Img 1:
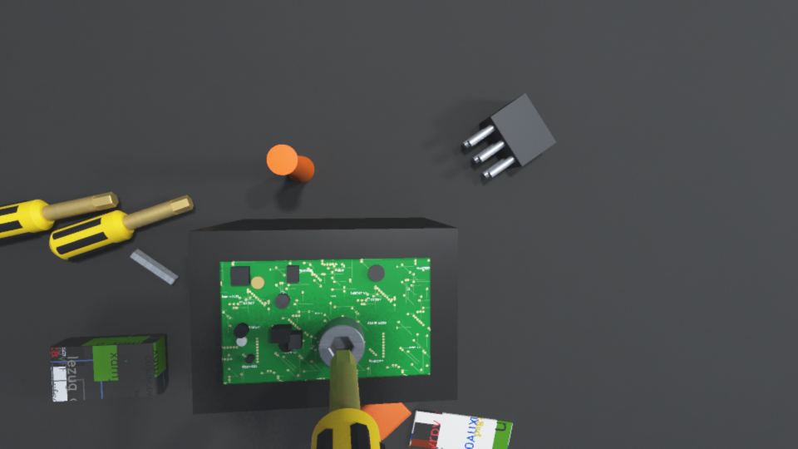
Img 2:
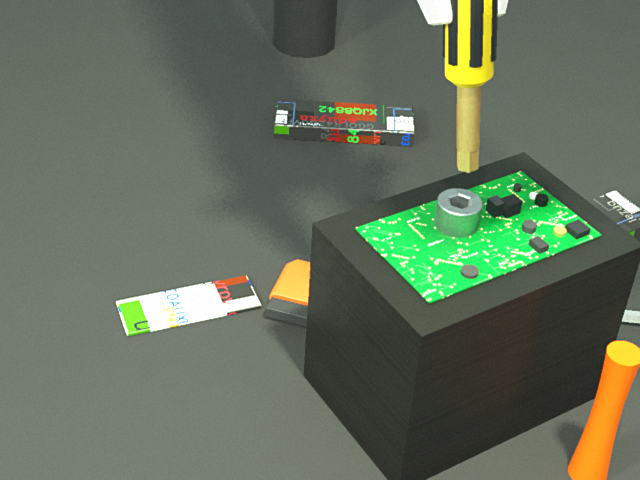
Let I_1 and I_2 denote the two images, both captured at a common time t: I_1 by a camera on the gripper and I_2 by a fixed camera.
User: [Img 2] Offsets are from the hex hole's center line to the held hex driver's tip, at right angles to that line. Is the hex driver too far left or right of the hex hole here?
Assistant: right

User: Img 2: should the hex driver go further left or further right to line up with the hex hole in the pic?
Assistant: further left

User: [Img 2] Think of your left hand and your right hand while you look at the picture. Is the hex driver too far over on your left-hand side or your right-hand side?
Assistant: It's too far over on the right-hand side.

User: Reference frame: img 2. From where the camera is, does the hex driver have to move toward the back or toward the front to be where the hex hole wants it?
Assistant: back

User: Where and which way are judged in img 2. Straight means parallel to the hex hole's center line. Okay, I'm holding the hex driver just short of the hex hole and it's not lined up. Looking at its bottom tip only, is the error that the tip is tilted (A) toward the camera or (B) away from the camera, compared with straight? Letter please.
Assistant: A

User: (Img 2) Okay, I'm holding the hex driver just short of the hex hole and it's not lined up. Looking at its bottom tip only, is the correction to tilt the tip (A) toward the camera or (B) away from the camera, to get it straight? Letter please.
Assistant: B

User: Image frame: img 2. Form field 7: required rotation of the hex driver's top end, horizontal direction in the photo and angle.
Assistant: Right, 7.3°
